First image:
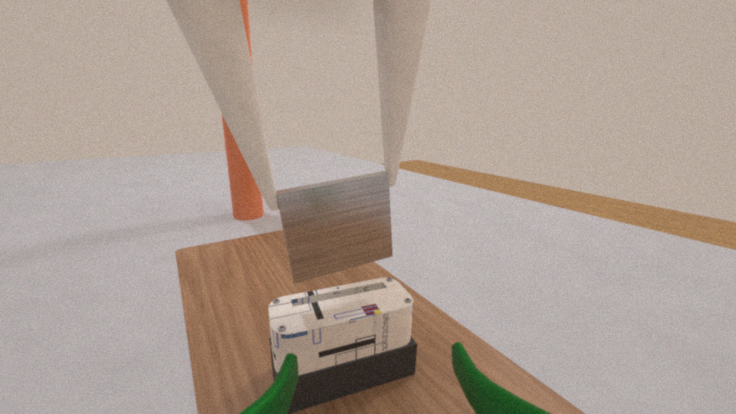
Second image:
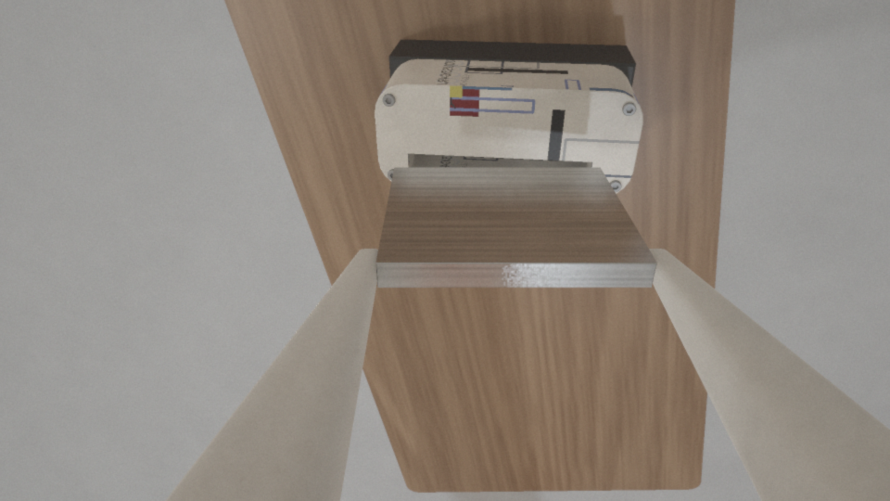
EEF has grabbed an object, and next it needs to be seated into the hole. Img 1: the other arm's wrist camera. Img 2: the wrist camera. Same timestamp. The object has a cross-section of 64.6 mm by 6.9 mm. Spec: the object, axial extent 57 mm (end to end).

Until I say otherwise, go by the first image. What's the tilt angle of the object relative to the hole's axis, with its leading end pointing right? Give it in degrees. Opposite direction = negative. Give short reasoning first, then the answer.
Leading end at (344, 266)
50 mm back along its center line: (335, 192)
If it were straight, that would be at (343, 190)
The difference has a component of 8.3 px left
At about 1.73 px/mm, that's 8.3 / 1.73 = 4.8 mm
Its tail end leans asin(4.8 / 50) = 6° that way, so its leading end points right
Answer: 6

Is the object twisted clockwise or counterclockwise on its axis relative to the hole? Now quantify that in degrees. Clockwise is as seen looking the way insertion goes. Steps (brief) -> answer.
Across its leading end, its midline runs from (293, 280) to (390, 254)
Matched to the hole, that would run from (293, 280) to (390, 254)
So it's rolled about 0°
Answer: 0°

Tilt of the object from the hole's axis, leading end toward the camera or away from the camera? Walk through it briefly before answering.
If it were straight, the object would be seen about 62° from end-on
It's seen about 57° from end-on
Its tail end leans 62 - 57 = 5° toward the camera, so its leading end points away from the camera
Answer: Away

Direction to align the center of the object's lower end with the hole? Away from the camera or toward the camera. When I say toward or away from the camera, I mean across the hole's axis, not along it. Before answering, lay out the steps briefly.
The first image: leading end at (344, 266), hole at (340, 293)
The second image: leading end at (496, 177), hole at (498, 168)
Let g be the gap along the axis, d the offset away from the first image's camera, and s the offset to the right in the first image
s ≈ 2.4 mm
In the first image it looks 16.2 mm out along the axis: 0.84 g + 0.53 d = 16.2
In the second image it looks 2.9 mm out along the axis: 0.44 g + 0.87 d - 0.23 s = 2.9
Solving: g = 24.6 mm, d = -8.5 mm
Answer: Away
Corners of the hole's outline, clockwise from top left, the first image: (290, 299), (382, 281), (387, 287), (292, 306)
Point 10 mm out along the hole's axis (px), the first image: (340, 280)
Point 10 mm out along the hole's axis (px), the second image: (497, 180)
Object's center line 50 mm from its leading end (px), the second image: (512, 260)
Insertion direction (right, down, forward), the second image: [0.12, -0.56, 0.82]
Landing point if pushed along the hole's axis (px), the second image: (499, 145)
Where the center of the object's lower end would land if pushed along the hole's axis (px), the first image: (344, 300)
